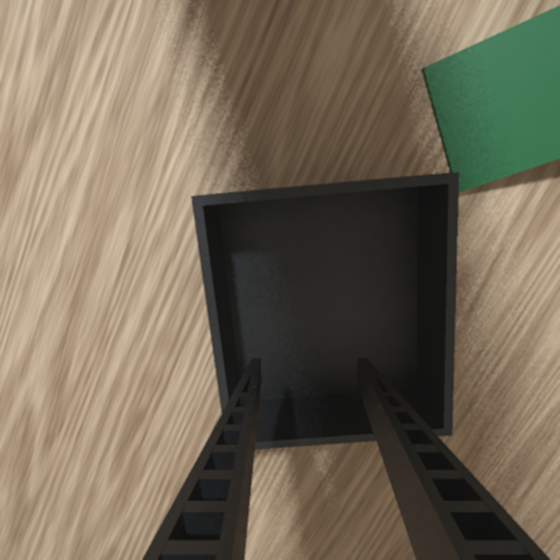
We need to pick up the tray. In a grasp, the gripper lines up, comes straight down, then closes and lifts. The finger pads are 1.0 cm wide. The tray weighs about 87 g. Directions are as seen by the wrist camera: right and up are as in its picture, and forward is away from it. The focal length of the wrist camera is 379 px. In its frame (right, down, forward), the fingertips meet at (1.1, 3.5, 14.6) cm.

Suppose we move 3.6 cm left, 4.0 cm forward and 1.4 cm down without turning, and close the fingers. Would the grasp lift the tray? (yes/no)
yes

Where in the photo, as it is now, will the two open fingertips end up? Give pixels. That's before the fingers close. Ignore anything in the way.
(191, 380) and (266, 380)

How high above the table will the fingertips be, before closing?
2.1 cm

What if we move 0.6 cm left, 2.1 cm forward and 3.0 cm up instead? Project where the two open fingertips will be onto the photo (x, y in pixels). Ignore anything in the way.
(250, 291) and (334, 290)

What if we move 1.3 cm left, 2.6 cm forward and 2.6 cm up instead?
(235, 298) and (316, 298)

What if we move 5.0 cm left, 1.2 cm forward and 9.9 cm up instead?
(142, 126) and (231, 126)

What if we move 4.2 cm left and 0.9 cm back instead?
(144, 376) and (246, 376)
